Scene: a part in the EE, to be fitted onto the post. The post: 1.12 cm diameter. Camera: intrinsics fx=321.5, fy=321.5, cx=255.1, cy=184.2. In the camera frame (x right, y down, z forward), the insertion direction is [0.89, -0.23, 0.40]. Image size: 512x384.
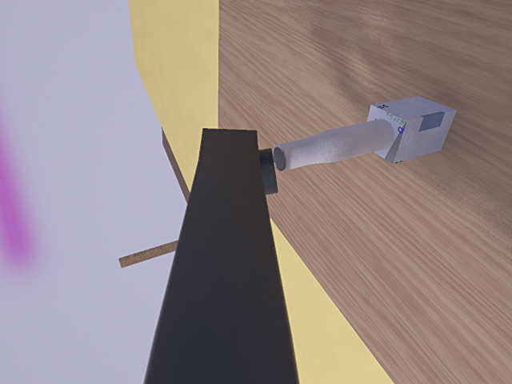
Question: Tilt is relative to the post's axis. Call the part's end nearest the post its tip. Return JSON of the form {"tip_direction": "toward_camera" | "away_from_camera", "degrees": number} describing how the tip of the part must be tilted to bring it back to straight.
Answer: {"tip_direction": "away_from_camera", "degrees": 27.1}
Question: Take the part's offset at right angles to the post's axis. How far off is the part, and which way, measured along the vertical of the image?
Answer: 4.5 mm toward the bottom
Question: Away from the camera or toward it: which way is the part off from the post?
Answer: toward
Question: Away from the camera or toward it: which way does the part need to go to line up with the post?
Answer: away
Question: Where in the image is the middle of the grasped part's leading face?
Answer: [274, 170]
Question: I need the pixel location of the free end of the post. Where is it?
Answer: [278, 158]
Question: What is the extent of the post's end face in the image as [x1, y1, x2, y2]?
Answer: [271, 144, 286, 171]
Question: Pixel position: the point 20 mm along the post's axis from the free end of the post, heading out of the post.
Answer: [233, 168]
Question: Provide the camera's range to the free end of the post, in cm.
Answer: 13.1 cm
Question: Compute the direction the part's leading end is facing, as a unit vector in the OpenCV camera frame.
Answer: [0.99, -0.15, -0.05]
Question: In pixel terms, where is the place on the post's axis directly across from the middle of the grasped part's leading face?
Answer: [268, 160]
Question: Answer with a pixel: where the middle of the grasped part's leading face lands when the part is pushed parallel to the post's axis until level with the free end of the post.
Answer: [285, 167]
